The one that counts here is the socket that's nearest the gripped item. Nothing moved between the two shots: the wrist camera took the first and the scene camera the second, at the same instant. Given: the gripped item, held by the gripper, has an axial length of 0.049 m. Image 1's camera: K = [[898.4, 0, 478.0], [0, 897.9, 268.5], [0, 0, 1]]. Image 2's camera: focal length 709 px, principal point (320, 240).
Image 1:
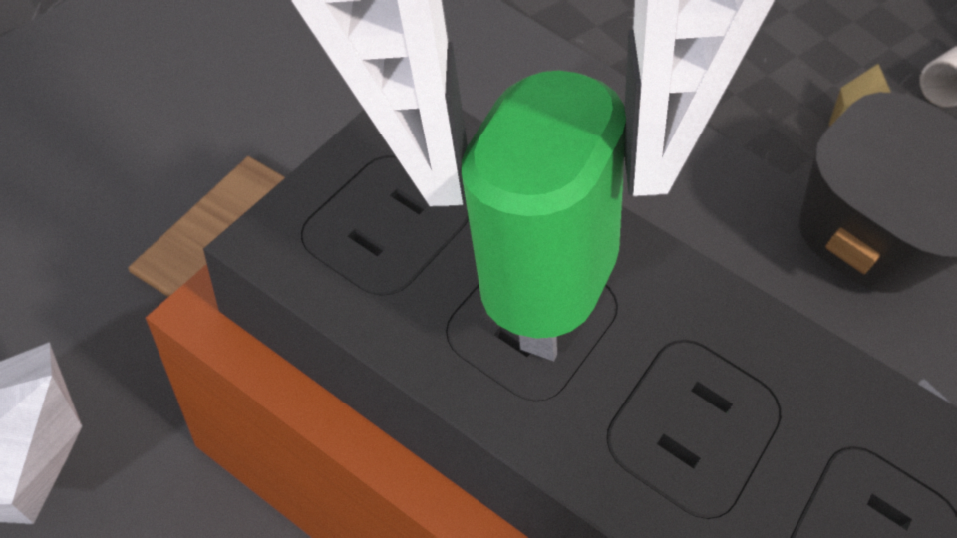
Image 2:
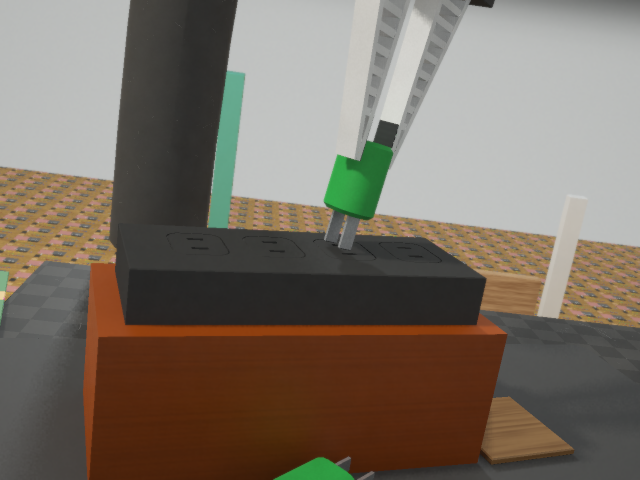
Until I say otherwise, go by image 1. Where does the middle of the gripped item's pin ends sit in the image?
(553, 324)
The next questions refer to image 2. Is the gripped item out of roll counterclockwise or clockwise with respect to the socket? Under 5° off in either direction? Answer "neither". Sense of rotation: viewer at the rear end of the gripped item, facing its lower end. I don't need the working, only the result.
Counterclockwise
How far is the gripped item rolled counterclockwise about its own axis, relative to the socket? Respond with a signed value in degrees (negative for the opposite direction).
+10
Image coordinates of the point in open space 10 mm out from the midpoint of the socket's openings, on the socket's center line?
(347, 228)
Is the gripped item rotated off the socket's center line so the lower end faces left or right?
Left
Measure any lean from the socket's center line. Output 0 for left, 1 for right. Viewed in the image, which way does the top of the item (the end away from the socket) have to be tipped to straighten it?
0
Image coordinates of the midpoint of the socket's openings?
(344, 249)
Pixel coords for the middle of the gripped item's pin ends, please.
(336, 245)
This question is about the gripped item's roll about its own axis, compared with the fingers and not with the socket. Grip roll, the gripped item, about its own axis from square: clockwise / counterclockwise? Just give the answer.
Clockwise
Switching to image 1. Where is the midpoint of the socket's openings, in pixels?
(533, 317)
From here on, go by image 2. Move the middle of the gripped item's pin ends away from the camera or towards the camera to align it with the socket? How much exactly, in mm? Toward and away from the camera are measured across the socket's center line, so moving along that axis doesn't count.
Away, 1.5 mm
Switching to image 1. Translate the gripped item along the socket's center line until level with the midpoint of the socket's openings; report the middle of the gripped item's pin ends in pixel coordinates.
(551, 329)
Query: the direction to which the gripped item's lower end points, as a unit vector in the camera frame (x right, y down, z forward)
[0.09, 0.59, 0.81]
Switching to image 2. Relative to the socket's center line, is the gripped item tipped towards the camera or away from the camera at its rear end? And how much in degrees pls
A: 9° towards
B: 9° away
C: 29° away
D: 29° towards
B
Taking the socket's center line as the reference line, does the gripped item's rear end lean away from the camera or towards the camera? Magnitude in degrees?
Away, 9°
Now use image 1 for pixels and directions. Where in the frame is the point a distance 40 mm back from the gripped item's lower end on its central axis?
(546, 175)
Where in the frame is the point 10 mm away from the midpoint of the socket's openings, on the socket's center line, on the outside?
(542, 288)
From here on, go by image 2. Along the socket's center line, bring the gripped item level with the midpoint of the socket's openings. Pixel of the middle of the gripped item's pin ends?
(336, 249)
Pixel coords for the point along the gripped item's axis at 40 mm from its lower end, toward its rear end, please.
(362, 161)
